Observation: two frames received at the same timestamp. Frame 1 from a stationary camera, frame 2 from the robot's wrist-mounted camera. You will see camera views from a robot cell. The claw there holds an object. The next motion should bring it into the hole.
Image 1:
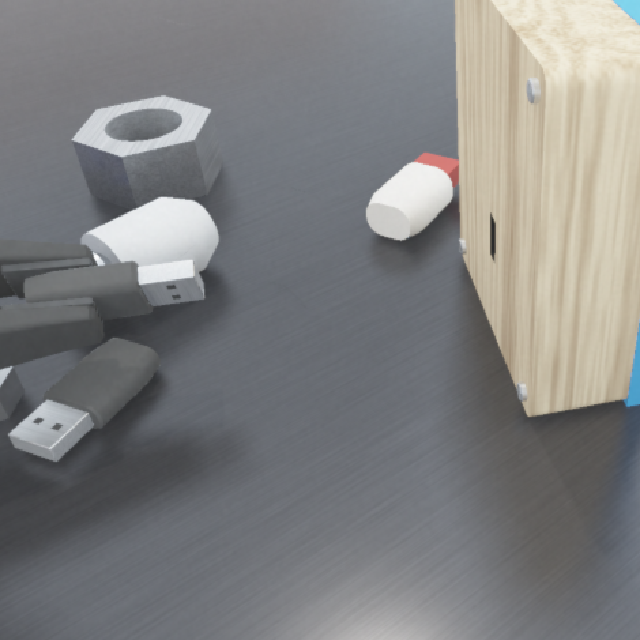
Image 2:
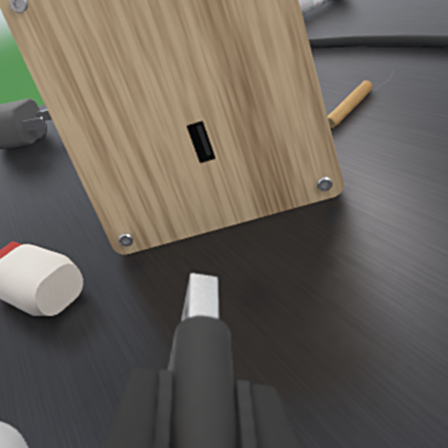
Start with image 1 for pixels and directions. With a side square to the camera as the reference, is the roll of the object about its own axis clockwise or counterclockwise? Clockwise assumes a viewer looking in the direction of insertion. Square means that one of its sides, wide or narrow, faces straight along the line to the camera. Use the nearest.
Counterclockwise
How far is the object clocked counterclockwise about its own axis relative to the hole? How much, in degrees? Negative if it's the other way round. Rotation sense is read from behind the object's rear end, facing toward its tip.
-28
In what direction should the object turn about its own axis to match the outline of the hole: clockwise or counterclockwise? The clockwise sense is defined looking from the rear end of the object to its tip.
Counterclockwise
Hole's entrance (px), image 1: [492, 238]
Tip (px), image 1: [199, 279]
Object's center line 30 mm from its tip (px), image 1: [58, 299]
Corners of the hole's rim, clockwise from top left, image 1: [490, 211], [495, 222], [495, 265], [490, 253]
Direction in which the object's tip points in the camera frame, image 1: [0.97, -0.16, 0.21]
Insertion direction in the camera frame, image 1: [0.97, -0.16, 0.21]
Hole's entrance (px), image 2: [201, 142]
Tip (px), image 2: [198, 303]
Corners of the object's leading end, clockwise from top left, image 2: [190, 272], [217, 276], [205, 332], [179, 329]
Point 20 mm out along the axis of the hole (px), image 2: [200, 172]
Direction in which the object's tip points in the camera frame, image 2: [0.02, -0.41, 0.91]
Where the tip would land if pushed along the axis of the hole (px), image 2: [201, 142]
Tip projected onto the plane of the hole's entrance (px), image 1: [492, 238]
